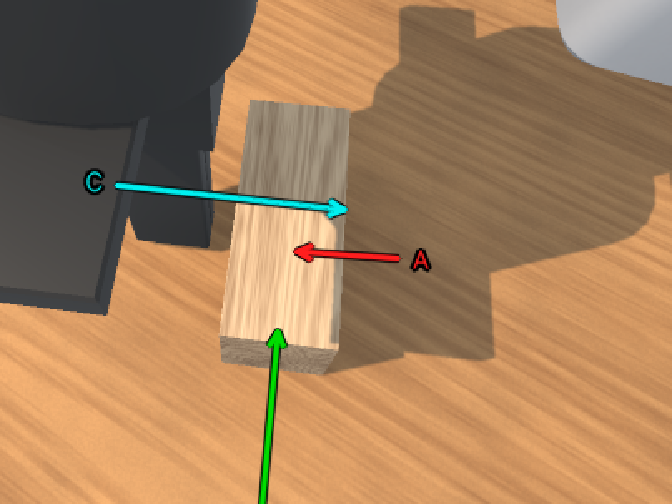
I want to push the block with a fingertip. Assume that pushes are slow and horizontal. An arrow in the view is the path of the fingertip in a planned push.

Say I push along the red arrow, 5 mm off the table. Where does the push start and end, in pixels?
From (397, 258) to (297, 251)

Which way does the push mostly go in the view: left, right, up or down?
left

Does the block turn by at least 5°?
No
